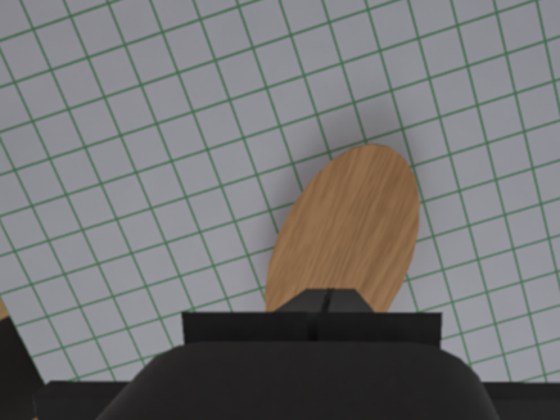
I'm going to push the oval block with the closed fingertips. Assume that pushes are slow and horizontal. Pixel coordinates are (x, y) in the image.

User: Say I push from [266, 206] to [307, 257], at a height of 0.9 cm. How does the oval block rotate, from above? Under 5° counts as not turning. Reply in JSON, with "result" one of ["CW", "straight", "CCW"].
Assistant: {"result": "CCW"}
